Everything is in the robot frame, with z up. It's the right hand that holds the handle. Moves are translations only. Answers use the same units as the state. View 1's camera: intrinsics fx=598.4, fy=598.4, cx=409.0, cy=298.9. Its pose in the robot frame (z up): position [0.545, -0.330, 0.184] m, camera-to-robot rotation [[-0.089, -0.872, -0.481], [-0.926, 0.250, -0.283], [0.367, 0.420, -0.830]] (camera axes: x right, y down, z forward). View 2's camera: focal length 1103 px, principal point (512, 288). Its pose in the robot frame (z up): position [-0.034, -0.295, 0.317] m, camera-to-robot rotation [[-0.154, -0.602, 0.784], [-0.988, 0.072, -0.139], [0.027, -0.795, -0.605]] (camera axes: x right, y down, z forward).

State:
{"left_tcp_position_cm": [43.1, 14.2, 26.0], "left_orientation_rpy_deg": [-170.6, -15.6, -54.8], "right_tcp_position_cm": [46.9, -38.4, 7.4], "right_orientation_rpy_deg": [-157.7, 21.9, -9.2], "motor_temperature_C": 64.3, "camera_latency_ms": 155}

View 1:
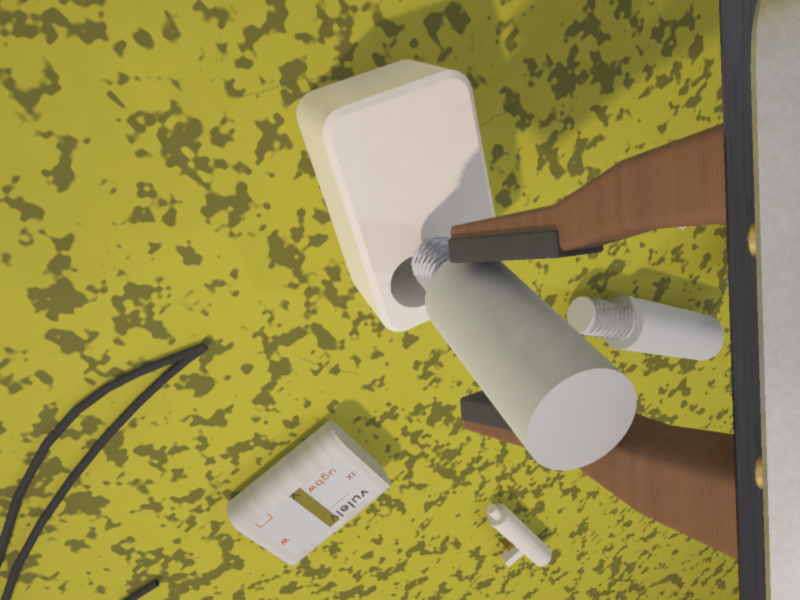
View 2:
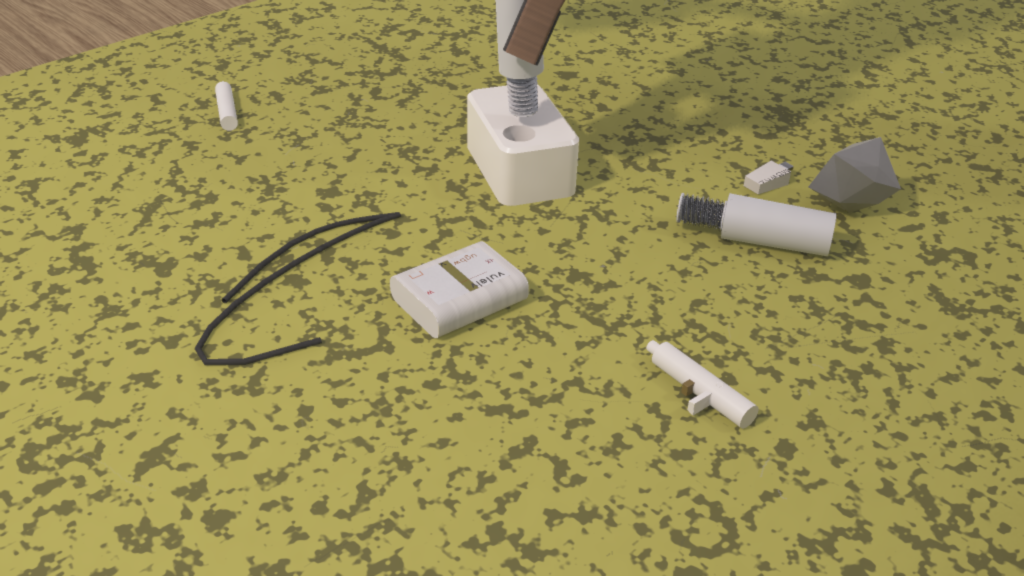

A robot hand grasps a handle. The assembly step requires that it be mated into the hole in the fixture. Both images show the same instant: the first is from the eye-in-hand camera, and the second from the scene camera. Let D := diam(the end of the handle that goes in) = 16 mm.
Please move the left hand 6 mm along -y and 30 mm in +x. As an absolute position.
[46.1, 13.6, 26.0]

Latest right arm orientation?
[-157.7, 21.9, -9.2]

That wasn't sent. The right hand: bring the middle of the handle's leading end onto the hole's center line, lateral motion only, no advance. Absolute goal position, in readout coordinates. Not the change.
[45.9, -38.0, 7.4]
